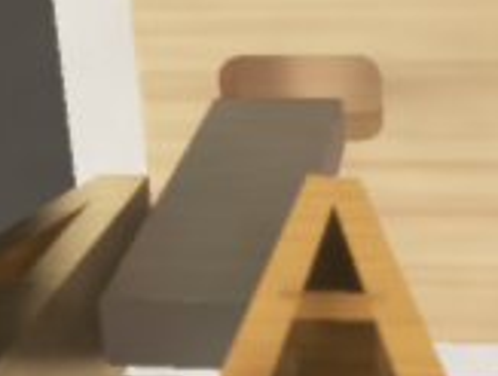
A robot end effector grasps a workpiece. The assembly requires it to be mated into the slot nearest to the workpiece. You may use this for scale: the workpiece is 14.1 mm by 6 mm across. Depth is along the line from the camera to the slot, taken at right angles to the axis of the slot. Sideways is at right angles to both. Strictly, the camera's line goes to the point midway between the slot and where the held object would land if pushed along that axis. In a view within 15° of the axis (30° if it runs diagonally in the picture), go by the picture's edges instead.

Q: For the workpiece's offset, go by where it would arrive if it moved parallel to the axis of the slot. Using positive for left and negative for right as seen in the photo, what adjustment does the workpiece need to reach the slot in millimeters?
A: -1 mm
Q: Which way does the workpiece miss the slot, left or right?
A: left
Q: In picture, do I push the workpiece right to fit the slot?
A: Yes
